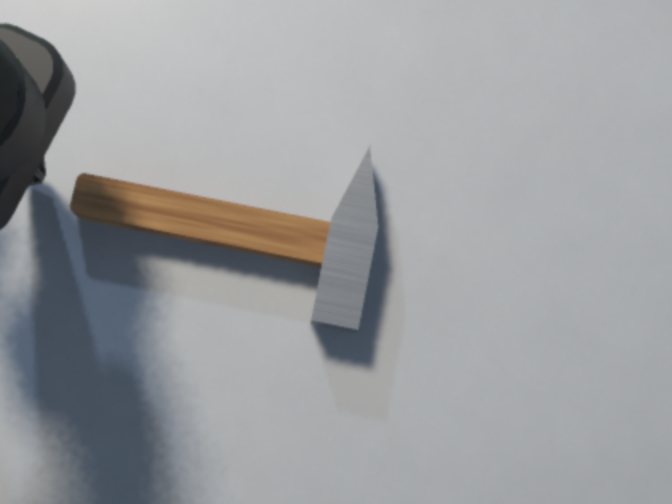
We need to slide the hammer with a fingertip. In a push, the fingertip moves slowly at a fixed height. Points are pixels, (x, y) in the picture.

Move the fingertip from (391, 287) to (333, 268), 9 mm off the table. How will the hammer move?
It slides, and turns clockwise by about 20° (seen from above).
